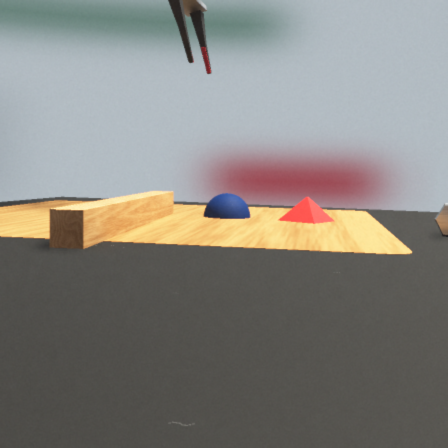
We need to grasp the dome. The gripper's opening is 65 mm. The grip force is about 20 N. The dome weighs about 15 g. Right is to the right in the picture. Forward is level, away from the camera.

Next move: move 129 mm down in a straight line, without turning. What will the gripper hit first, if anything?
Nothing
